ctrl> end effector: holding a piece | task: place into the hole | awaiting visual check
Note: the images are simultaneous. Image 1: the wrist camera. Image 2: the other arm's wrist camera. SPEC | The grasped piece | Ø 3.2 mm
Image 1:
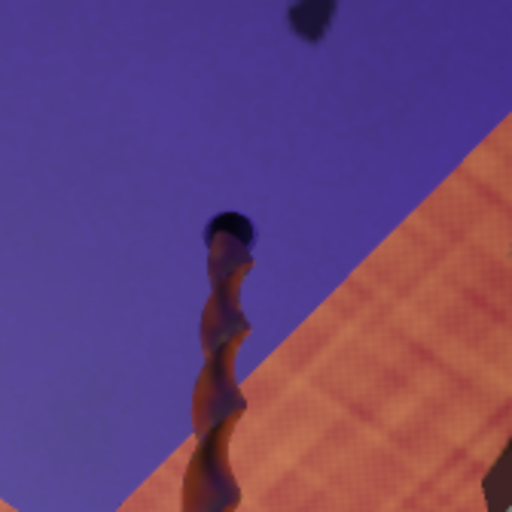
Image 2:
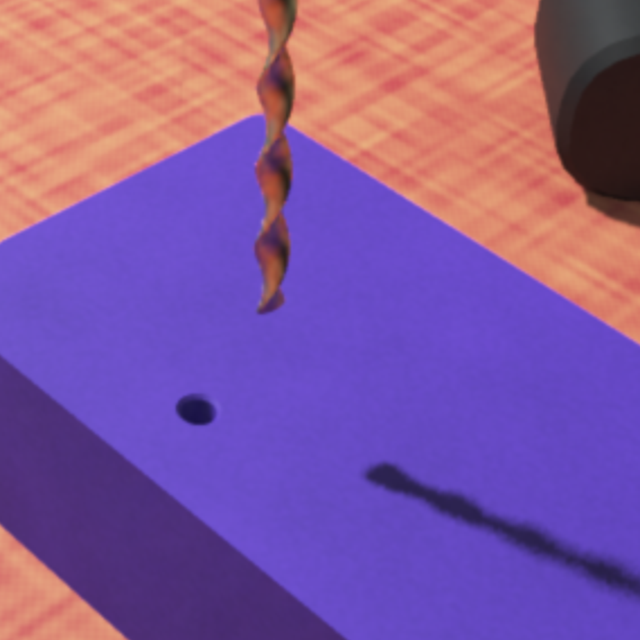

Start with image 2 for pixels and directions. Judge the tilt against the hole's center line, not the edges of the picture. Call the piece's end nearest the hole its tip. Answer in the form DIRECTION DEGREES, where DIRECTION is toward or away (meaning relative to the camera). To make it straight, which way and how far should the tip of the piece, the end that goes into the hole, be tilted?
away 2

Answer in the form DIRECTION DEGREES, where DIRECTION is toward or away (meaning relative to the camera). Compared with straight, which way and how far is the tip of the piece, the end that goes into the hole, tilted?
toward 2

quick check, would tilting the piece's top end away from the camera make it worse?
yes

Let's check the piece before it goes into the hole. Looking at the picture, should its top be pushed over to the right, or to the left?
Right

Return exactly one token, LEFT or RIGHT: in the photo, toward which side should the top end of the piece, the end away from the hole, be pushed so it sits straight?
RIGHT

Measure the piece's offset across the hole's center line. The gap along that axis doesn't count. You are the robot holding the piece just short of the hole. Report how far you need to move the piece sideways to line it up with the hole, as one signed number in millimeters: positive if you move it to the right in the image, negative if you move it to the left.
-5.6 mm

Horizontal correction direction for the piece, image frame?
left

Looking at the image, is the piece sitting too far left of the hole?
No
